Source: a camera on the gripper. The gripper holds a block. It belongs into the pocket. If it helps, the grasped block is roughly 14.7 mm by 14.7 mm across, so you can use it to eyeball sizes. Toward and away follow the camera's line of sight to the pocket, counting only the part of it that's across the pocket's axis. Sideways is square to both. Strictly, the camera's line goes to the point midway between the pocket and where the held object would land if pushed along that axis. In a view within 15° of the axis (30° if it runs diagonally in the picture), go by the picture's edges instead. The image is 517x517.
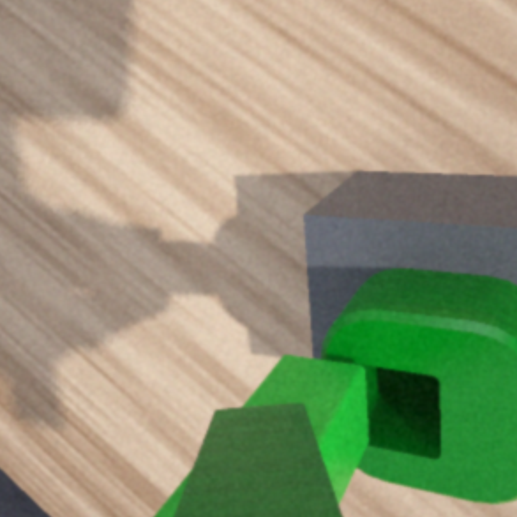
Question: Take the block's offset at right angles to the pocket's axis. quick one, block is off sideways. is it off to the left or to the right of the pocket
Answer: to the left

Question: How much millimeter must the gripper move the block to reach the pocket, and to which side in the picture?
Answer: 10.6 mm to the right
